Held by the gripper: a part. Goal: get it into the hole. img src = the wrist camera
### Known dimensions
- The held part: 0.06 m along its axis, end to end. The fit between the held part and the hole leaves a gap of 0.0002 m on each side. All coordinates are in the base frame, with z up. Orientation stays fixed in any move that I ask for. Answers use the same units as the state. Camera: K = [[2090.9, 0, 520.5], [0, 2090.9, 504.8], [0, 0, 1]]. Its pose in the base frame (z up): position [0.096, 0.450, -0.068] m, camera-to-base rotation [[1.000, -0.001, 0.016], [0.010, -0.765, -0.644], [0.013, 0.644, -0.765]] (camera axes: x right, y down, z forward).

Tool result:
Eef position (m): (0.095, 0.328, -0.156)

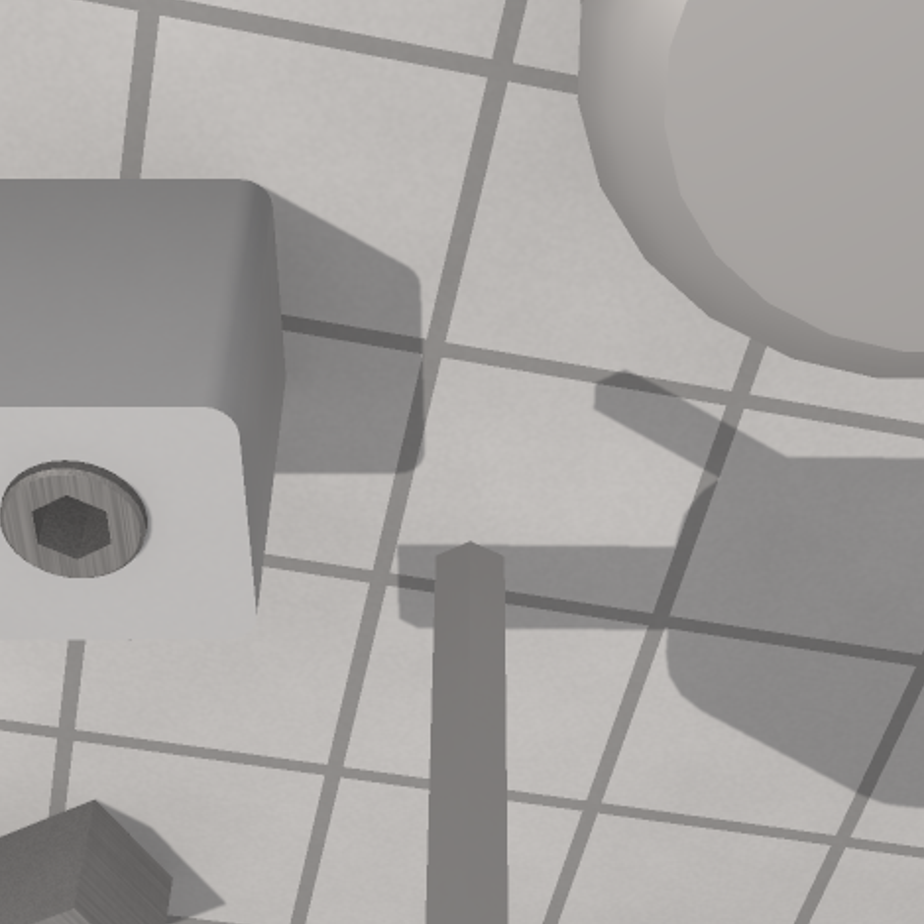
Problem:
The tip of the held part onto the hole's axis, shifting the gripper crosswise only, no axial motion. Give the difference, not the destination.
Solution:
(-0.034, 0.004, 0.000)
